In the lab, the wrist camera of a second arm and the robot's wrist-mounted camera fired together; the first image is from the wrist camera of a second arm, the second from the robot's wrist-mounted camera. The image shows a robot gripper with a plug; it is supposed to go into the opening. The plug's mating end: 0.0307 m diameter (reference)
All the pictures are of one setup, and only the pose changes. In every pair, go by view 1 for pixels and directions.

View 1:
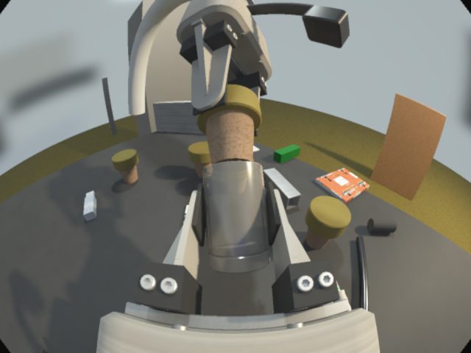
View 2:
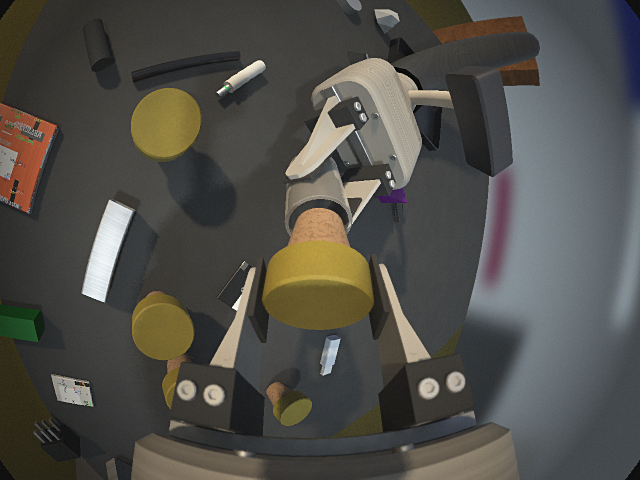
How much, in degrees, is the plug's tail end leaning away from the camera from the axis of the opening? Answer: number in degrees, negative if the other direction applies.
6

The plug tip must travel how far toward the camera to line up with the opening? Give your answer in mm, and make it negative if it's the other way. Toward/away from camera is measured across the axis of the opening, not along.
-0.1

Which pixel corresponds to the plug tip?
(232, 166)

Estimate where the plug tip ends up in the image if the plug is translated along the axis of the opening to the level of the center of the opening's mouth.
(232, 169)

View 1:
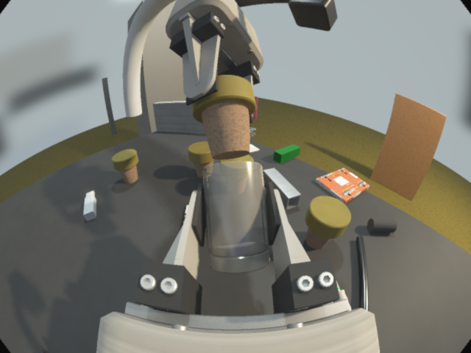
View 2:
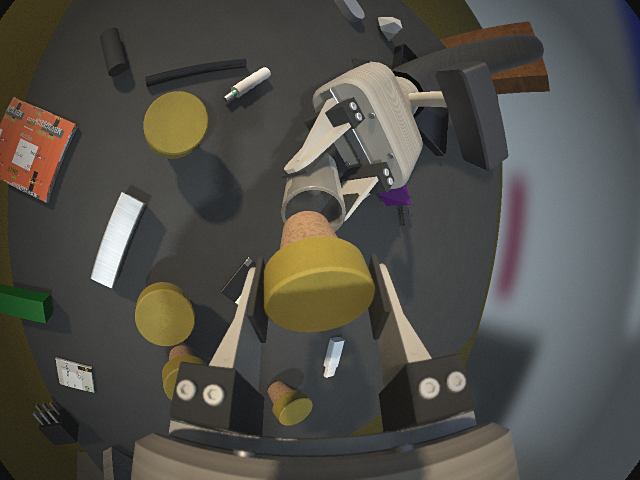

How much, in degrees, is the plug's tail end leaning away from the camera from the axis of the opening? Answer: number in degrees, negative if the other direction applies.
-7

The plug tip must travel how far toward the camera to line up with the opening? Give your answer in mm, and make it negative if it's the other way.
4.5

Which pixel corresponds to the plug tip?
(231, 155)

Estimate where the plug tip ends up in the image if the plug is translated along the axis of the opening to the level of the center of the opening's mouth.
(232, 171)

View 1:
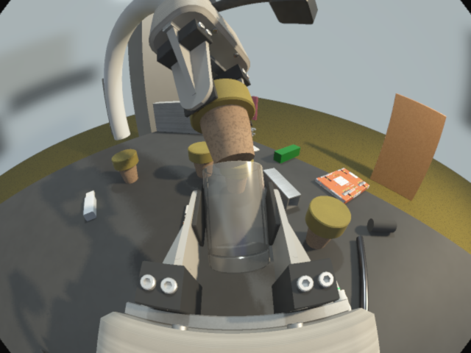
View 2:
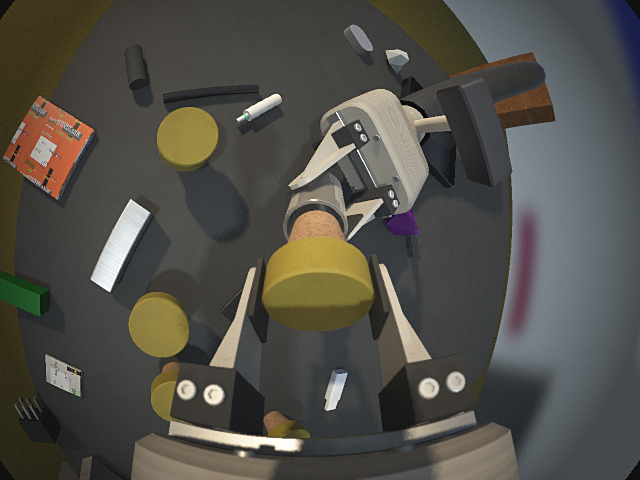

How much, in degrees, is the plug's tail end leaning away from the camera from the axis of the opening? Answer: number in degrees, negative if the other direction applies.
2

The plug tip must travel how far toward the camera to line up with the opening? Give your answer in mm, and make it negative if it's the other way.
-1.9

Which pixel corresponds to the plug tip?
(235, 161)

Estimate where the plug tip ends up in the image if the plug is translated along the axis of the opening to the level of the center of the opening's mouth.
(235, 168)
